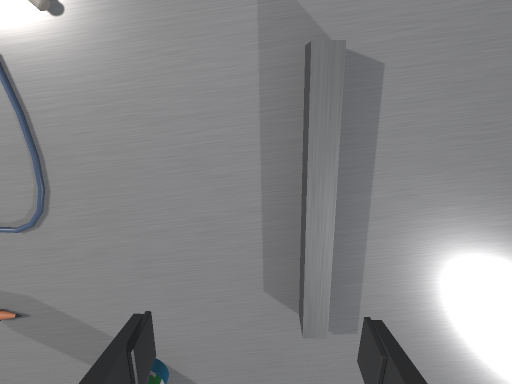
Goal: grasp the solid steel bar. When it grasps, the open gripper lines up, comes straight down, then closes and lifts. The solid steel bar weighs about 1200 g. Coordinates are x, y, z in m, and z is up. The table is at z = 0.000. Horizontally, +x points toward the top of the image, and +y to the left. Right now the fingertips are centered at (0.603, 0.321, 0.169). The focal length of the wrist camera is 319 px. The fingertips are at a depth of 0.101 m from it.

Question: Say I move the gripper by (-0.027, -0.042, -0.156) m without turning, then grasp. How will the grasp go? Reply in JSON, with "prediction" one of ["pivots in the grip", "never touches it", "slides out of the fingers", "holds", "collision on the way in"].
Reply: {"prediction": "holds"}

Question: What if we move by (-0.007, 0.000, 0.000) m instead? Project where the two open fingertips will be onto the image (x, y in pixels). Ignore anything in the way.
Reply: (156, 350) and (357, 356)

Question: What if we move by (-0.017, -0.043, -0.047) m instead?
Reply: (280, 288) and (419, 291)

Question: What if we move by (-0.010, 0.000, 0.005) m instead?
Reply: (152, 370) and (361, 376)

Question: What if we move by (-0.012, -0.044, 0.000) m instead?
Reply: (292, 363) and (492, 369)

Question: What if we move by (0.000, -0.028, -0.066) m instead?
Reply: (251, 236) and (378, 239)

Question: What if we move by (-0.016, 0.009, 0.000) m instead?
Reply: (131, 371) and (325, 376)

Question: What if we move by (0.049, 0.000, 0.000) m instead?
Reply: (134, 187) and (380, 193)

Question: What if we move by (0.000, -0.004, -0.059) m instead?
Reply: (201, 242) and (333, 246)
